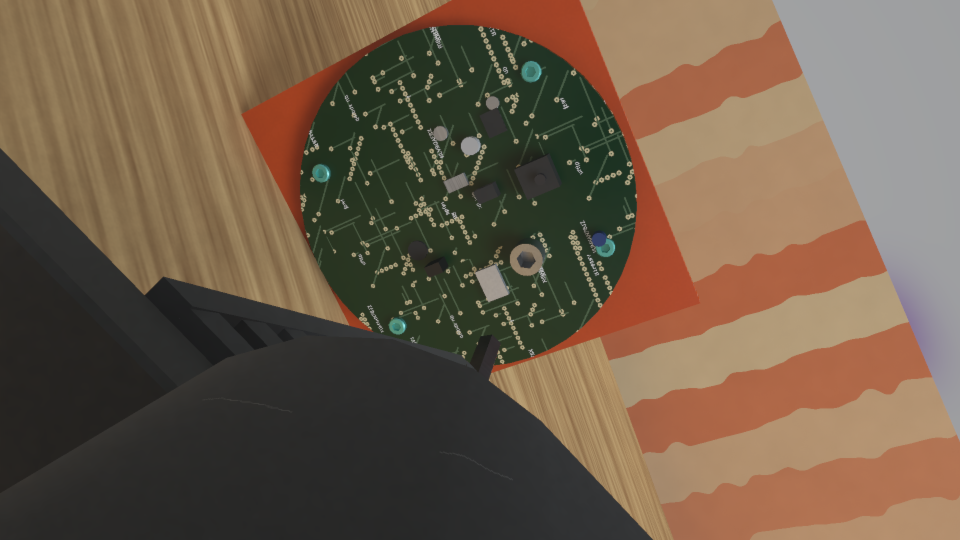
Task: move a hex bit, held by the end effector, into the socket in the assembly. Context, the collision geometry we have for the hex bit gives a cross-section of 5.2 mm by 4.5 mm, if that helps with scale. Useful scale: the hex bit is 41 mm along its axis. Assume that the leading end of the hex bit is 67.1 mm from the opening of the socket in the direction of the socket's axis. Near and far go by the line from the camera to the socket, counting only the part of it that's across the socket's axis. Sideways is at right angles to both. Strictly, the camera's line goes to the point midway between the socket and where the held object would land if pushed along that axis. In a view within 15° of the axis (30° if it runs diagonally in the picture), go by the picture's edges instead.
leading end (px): [489, 344]
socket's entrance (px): [526, 259]
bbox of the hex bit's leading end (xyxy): [478, 333, 500, 353]
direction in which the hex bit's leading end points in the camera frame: [0.19, -0.39, 0.90]
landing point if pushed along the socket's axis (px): [533, 257]
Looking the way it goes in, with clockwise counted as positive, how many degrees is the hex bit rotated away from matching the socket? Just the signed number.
-19
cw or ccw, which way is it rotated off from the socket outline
ccw
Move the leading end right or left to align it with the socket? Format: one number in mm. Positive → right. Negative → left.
-1.7
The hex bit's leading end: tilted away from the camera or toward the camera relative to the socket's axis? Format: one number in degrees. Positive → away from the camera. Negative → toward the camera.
-4
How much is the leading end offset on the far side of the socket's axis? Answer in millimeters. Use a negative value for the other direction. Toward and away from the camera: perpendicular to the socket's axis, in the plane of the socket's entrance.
-1.9
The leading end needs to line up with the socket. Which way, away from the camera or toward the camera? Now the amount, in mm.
away, 1.9 mm
